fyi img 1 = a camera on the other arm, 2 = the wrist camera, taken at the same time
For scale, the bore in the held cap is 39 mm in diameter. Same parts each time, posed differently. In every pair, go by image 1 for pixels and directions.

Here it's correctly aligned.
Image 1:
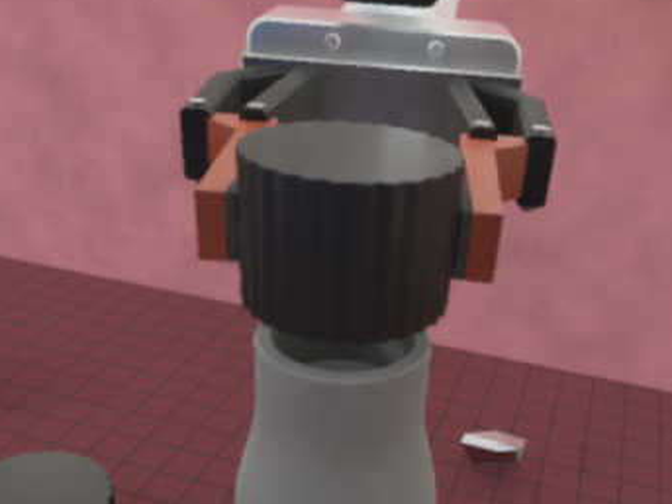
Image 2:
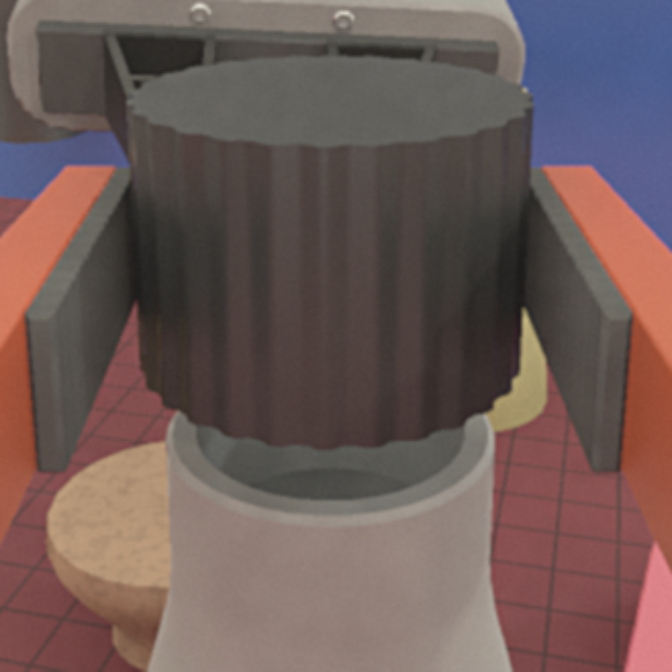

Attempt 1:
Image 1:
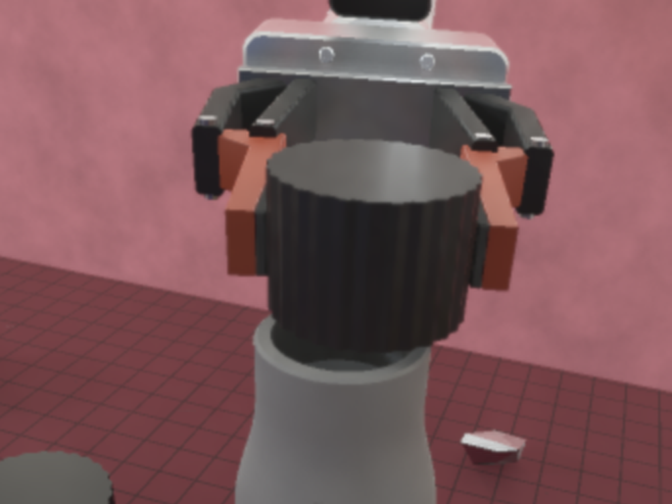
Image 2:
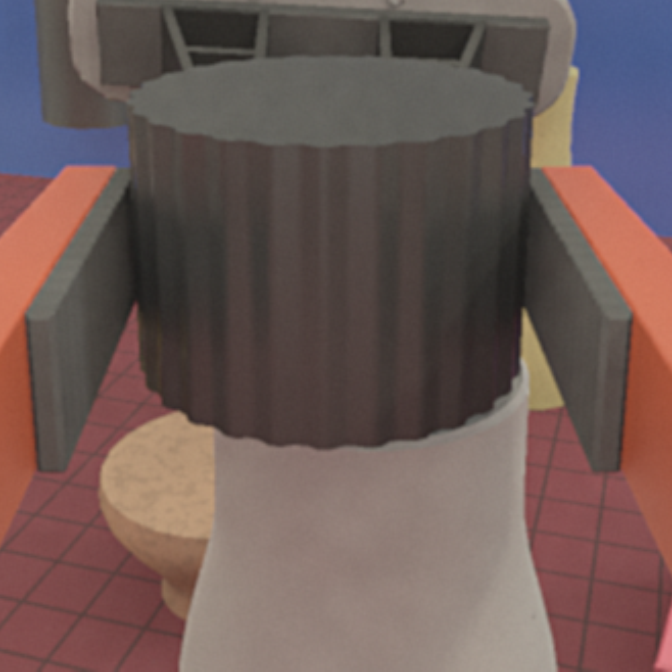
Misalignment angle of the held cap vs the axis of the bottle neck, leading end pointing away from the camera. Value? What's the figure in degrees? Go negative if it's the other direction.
0.0
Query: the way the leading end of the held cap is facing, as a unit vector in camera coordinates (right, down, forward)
[-0.06, 0.85, 0.53]

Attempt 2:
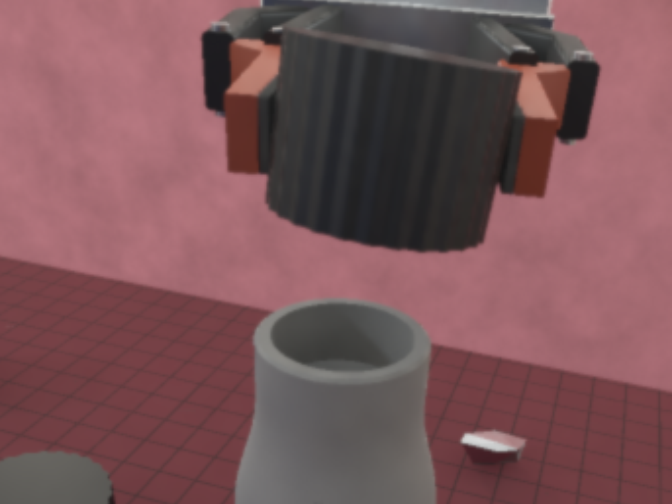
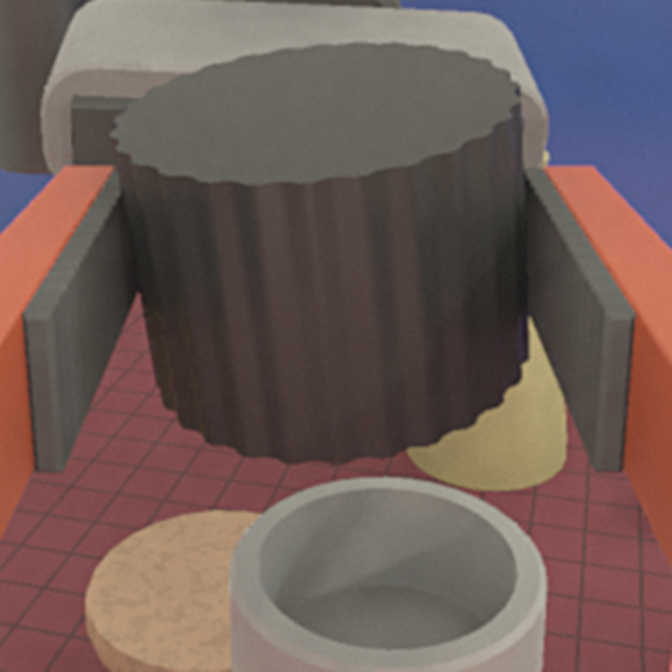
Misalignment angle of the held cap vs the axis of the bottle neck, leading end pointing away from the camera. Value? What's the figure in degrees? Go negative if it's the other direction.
-5.8
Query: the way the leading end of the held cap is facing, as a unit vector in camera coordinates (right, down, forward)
[-0.17, 0.88, 0.44]

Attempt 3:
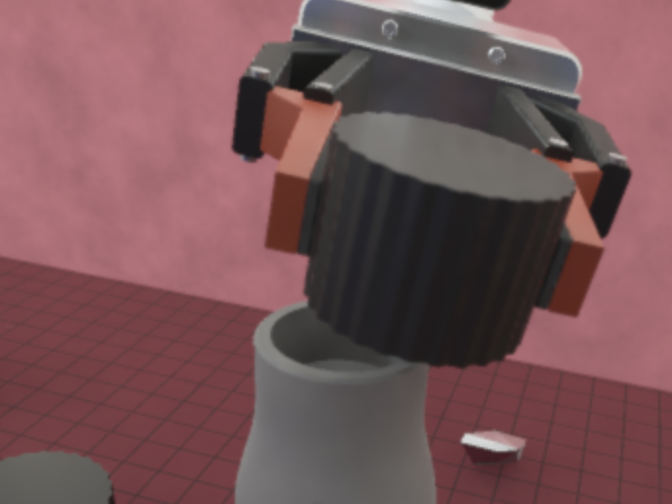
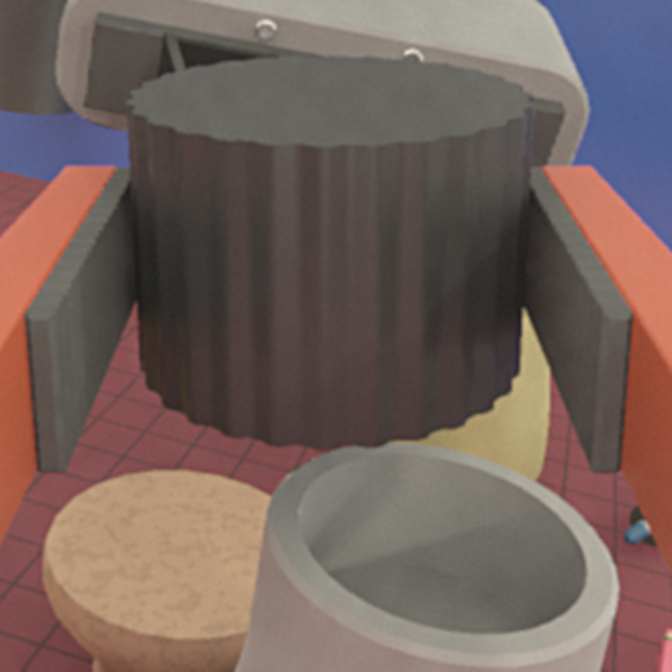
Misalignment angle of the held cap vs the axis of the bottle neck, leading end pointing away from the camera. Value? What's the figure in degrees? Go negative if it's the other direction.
+0.2
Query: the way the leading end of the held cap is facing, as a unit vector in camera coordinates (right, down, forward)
[-0.22, 0.82, 0.53]

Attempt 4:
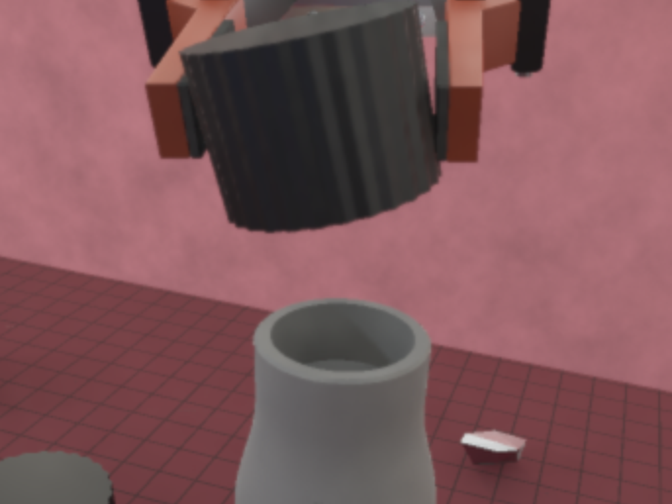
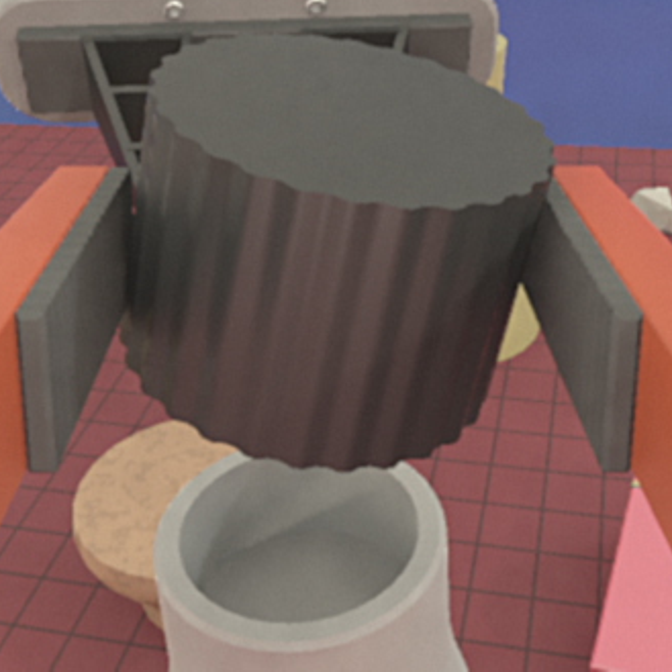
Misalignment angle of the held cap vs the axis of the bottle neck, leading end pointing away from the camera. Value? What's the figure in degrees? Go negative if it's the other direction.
-1.6
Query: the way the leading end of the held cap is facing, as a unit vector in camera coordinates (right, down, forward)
[0.18, 0.84, 0.51]
